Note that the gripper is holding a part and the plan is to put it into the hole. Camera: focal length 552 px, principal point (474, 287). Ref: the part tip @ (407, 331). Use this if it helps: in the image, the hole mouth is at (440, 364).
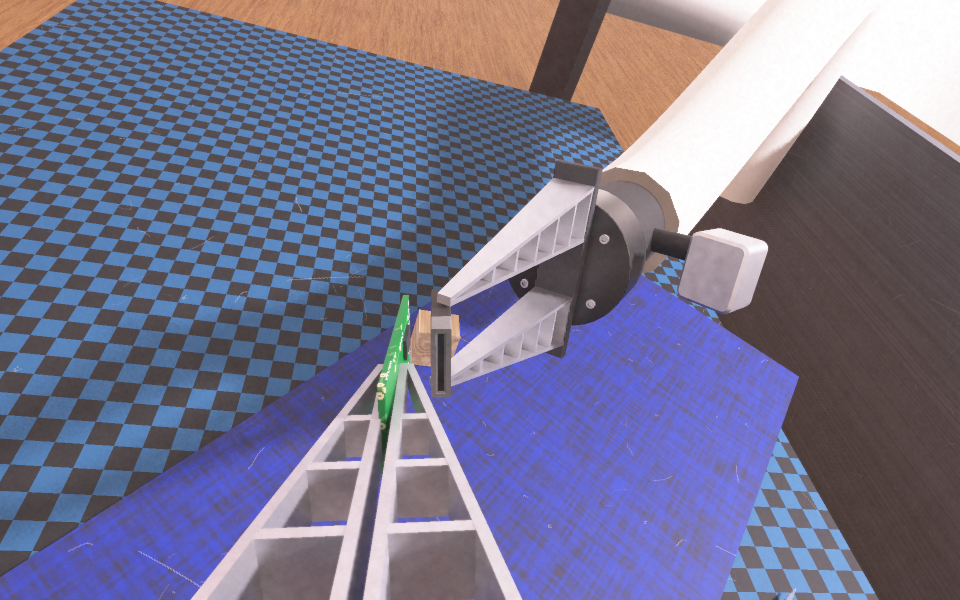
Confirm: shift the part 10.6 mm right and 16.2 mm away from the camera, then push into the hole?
No. Tilt the part's tail end 2° right and 12° away from the camera, pivoting on its tip. Then make that move, and push it straight in.
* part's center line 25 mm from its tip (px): (398, 369)
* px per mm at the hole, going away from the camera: 2.5
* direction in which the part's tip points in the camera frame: [-0.03, -0.31, 0.95]
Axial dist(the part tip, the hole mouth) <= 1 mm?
no
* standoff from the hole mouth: 5.1 mm
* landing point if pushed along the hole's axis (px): (408, 321)
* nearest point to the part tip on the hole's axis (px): (441, 375)
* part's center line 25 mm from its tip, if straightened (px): (402, 387)
